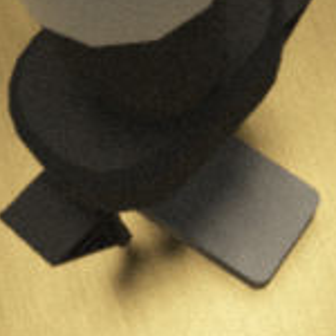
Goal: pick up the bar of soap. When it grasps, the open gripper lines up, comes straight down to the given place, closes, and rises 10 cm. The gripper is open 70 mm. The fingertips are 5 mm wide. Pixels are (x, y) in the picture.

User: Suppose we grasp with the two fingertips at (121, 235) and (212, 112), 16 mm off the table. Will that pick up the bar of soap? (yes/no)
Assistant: yes
